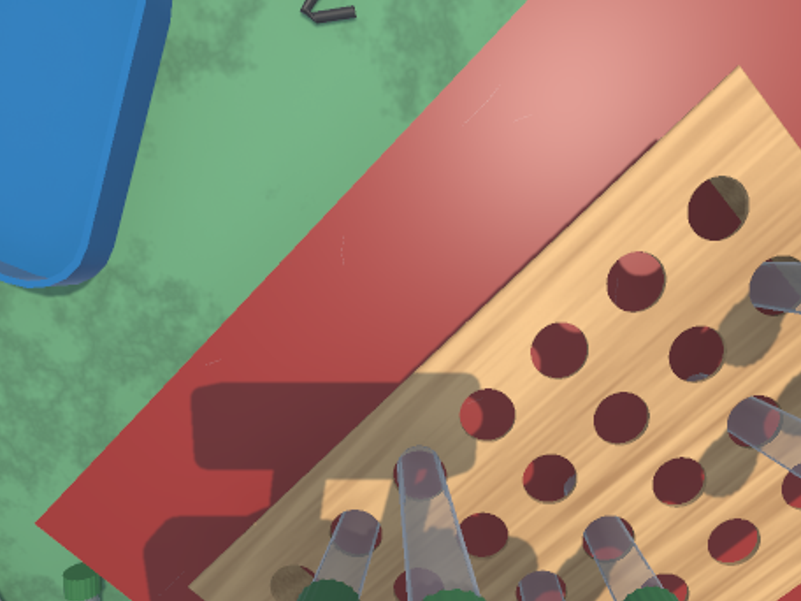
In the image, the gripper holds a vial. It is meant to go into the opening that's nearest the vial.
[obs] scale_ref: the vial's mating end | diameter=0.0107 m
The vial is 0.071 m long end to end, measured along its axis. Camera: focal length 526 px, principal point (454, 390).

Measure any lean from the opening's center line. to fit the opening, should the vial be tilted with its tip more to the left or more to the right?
right
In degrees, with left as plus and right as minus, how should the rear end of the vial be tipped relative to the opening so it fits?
+8°
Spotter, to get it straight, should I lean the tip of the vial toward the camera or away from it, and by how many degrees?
Toward the camera, 2°
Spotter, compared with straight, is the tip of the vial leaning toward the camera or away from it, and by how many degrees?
Away from the camera, 2°
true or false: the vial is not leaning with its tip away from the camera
false
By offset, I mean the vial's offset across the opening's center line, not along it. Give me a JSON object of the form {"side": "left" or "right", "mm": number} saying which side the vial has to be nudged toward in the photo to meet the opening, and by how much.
{"side": "right", "mm": 0.7}
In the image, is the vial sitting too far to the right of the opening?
No
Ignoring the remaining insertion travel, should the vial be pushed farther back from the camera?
Yes.
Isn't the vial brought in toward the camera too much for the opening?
Yes
